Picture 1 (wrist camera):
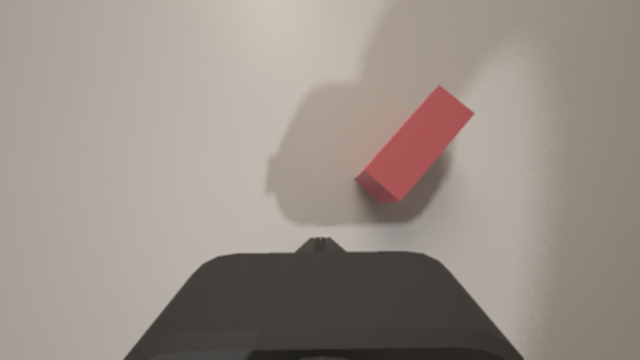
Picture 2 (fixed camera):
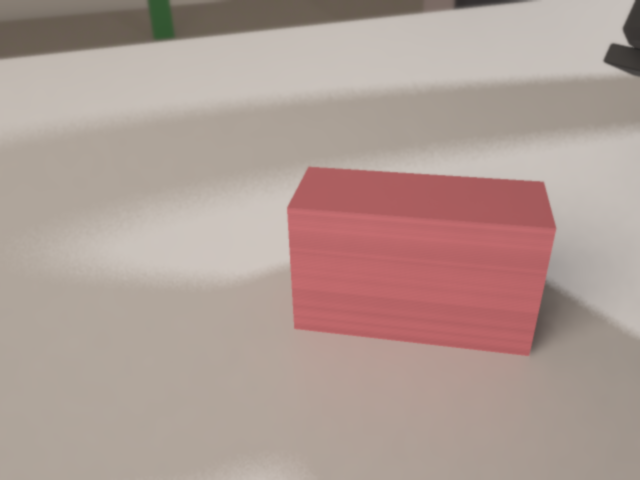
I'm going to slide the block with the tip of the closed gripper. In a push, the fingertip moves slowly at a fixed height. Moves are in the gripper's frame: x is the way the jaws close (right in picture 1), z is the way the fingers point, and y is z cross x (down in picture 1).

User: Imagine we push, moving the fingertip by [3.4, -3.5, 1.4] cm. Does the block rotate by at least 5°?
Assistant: No.
